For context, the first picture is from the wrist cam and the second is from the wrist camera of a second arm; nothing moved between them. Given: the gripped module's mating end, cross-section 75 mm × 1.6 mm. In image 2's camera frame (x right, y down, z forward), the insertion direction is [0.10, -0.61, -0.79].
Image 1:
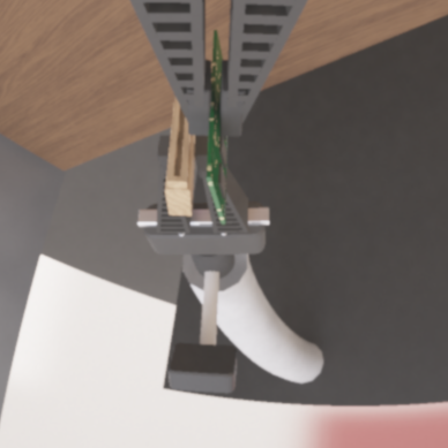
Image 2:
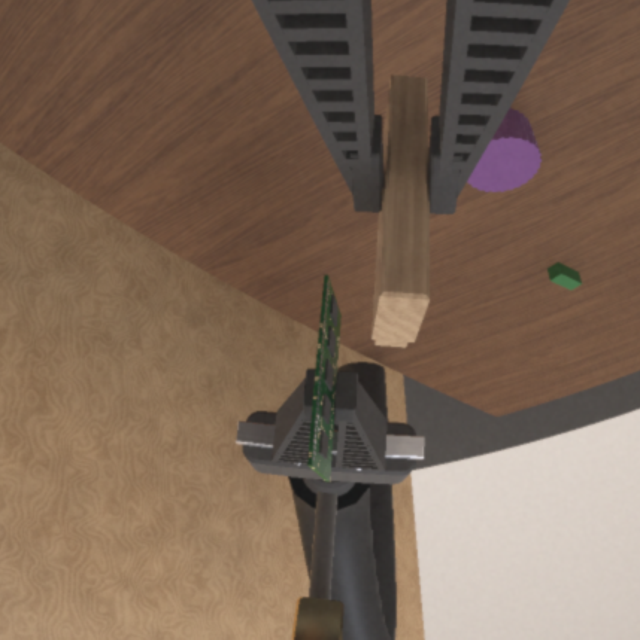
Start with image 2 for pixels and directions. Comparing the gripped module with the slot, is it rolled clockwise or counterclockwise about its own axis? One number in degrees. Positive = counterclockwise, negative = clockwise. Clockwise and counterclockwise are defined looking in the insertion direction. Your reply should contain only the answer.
-1
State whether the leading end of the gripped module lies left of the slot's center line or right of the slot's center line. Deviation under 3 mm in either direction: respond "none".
left
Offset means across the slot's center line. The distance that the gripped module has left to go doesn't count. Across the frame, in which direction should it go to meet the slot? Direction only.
right
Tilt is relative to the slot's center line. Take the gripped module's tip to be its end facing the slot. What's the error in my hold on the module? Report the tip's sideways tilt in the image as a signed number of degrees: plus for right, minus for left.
-9°
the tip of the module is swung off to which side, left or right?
left
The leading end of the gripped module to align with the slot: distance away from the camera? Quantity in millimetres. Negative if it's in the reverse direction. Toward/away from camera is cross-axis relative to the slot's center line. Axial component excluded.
40
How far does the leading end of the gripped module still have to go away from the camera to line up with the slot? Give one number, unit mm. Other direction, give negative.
40
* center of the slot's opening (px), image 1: [182, 116]
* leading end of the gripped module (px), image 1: [225, 147]
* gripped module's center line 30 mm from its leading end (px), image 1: [215, 105]
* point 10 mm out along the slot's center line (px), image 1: [181, 105]
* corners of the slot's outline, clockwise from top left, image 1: [183, 68], [189, 68], [180, 175], [174, 175]
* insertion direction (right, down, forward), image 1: [0.01, 0.63, 0.78]
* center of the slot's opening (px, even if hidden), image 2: [394, 236]
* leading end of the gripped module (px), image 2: [317, 363]
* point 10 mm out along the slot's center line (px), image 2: [391, 251]
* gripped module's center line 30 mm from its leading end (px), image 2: [331, 389]
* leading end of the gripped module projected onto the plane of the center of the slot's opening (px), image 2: [316, 333]
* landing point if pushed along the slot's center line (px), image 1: [223, 178]
